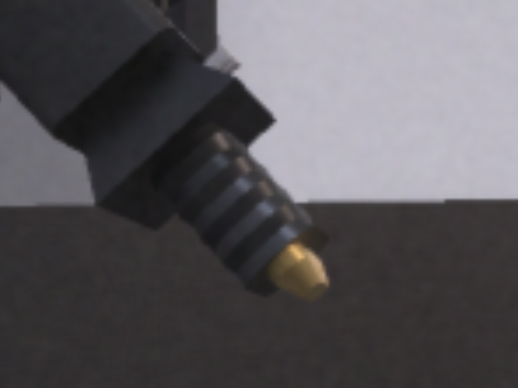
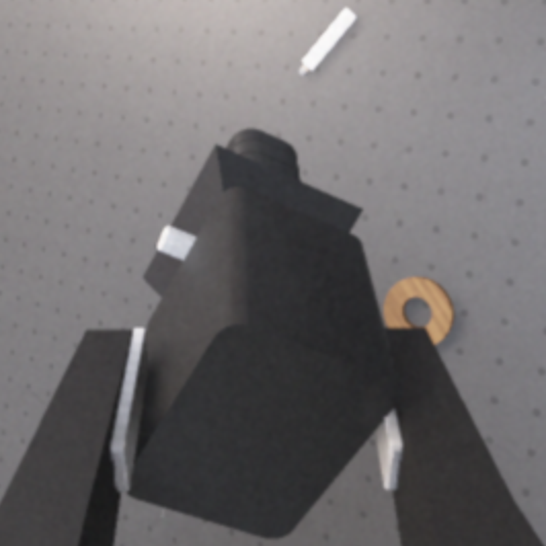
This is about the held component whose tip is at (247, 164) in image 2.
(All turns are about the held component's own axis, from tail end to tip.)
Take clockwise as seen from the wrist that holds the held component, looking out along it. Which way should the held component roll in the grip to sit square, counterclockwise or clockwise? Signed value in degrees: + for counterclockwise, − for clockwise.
28
